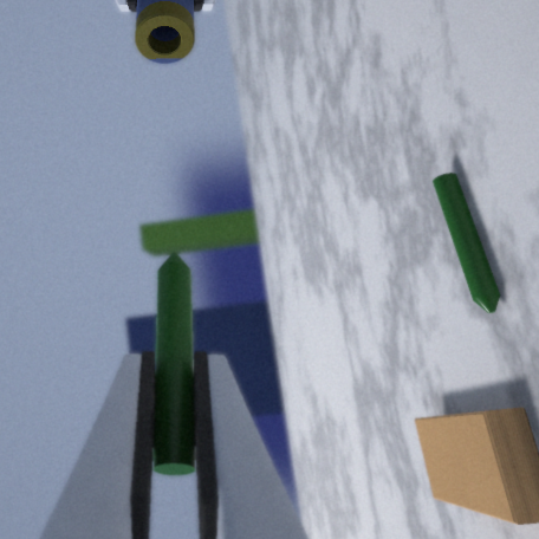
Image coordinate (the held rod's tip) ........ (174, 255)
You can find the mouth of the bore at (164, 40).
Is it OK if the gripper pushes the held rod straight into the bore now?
No. Move the held rod 2.2 mm left and 19.6 mm to the near side. Then slide it straight in.

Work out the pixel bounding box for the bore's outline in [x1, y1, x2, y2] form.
[148, 26, 180, 54]

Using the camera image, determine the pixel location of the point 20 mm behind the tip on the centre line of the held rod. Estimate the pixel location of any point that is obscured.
(174, 356)

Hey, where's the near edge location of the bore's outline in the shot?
(164, 26)

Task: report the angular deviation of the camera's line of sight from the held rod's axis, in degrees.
56

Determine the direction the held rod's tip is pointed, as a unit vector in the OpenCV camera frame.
[0.02, -0.77, 0.63]

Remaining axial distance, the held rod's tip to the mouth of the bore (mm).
38.3 mm

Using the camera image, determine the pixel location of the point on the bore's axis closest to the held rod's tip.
(162, 184)

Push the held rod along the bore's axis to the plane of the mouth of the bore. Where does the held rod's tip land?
(174, 114)

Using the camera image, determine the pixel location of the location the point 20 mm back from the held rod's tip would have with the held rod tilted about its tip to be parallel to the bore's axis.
(174, 356)
